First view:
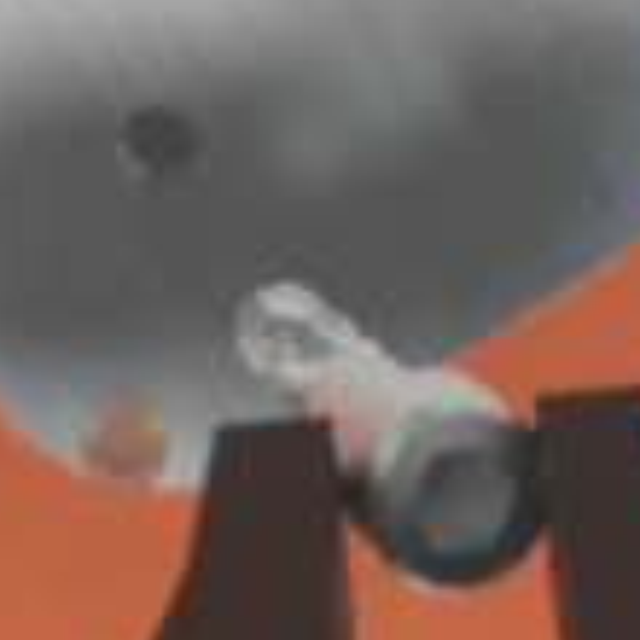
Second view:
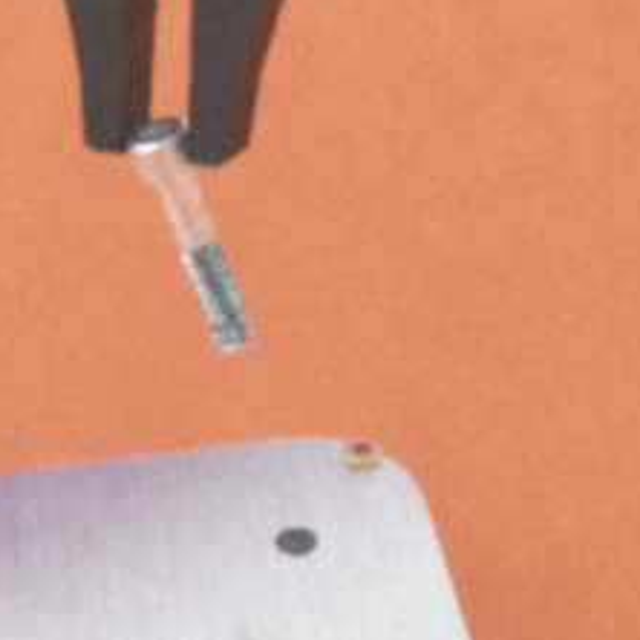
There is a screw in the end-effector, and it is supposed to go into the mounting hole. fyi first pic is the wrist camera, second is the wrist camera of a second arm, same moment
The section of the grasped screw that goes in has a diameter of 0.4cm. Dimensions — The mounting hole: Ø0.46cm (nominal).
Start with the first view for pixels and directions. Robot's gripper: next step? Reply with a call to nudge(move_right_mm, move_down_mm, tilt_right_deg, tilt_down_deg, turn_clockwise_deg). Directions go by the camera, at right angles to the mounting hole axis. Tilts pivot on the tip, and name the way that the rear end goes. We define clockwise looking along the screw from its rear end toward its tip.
nudge(-7.4, -3.5, -16, 2, 0)
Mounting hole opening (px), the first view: (154, 150)
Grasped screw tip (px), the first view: (281, 332)
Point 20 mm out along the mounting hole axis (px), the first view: (110, 237)
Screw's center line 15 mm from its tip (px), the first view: (381, 424)
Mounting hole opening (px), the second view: (296, 541)
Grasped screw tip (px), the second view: (235, 339)
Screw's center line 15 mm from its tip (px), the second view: (186, 212)
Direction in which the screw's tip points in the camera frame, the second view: [0.31, 0.81, 0.50]
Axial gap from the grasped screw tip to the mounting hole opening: 21.6 mm
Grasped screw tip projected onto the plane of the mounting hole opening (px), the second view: (245, 504)
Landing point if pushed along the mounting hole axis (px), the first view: (297, 219)
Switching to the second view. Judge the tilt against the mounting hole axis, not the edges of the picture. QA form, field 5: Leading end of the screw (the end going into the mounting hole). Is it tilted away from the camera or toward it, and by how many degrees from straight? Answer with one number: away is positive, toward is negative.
-5°
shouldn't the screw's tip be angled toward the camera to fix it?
no
